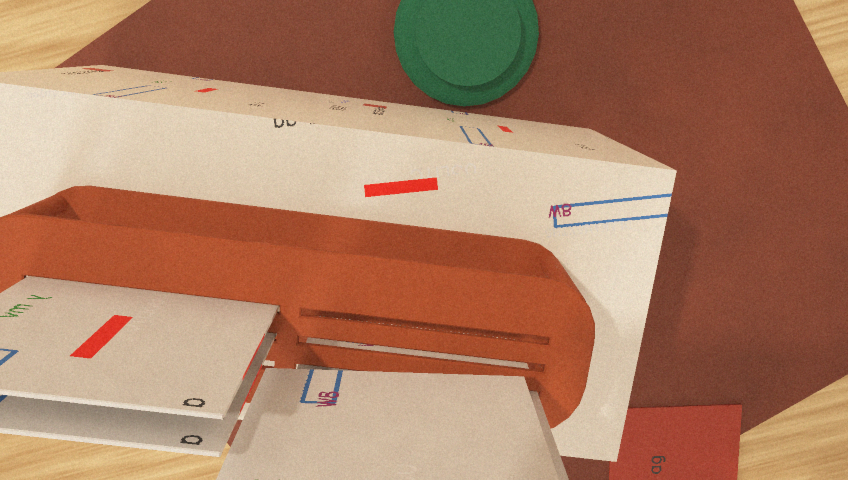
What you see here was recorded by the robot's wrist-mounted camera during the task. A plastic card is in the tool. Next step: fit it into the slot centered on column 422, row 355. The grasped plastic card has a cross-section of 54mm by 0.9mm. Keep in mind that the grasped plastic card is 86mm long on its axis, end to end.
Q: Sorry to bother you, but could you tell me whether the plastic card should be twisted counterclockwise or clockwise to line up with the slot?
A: Clockwise

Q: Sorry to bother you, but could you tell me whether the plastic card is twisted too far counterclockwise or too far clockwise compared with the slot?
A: Counterclockwise

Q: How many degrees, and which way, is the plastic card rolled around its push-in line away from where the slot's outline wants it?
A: 5.1° counterclockwise.

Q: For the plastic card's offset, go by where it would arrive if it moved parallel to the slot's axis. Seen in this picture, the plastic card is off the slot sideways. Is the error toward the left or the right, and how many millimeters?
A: Toward the left, 6 mm

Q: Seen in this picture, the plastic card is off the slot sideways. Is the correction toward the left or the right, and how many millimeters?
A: Toward the right, 6 mm

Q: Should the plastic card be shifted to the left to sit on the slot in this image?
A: No
